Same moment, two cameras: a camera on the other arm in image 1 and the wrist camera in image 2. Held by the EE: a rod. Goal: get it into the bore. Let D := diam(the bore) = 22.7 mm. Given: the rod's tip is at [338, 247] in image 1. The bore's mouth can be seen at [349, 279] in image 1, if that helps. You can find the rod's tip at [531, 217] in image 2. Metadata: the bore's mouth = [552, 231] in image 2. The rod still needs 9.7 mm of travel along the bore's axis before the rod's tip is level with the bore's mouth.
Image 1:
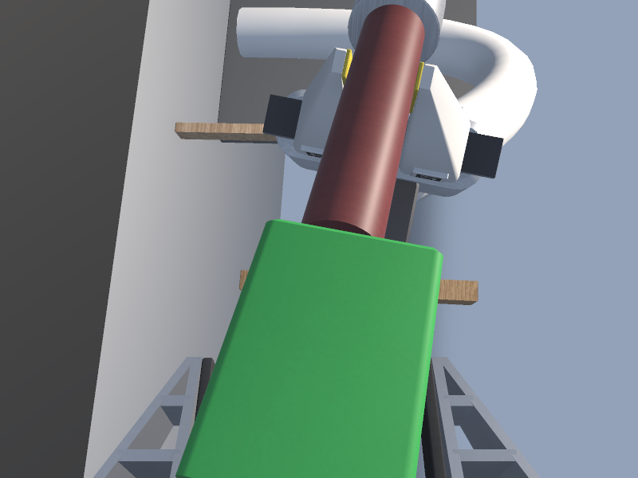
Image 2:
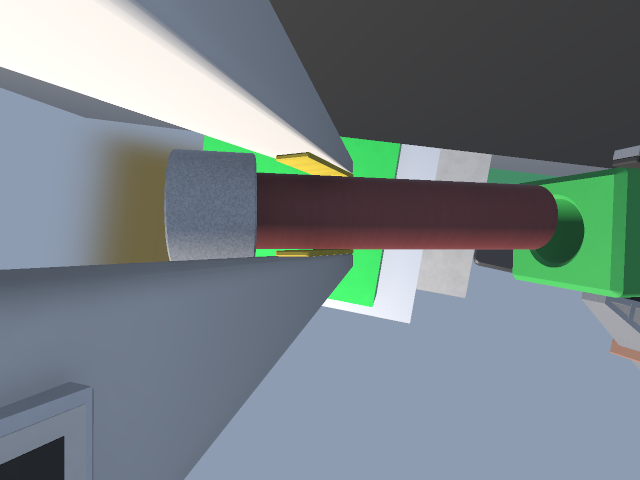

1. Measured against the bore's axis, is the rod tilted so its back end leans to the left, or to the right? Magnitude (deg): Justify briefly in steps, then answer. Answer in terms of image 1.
Tip at [338, 247]
50 mm back along its center line: [371, 116]
If it were straight, that would be at [372, 116]
The difference has a component of 0.2 px to the left
At about 3.29 px/mm, that's 0.2 / 3.29 = 0.1 mm
Its back end leans asin(0.1 / 50) = 0° that way
Final answer: 0 deg

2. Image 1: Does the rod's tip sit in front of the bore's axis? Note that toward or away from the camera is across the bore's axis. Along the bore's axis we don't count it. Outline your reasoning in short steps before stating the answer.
Tip at [338, 247], bore at [349, 279]
Gap along the axis ≈ 9.7 mm
Pushed straight in, it lands at [330, 278]
Its miss has a component of 3.7 px away from the viewer
Scale that way ≈ 2.14 px/mm
Offset = 3.7 / 2.14 = 1.7 mm
Final answer: no
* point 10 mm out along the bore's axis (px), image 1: [356, 246]
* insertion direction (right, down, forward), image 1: [-0.23, 0.80, -0.56]
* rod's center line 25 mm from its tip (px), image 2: [466, 215]
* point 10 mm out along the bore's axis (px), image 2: [527, 230]
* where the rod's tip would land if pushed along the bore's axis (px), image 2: [555, 217]
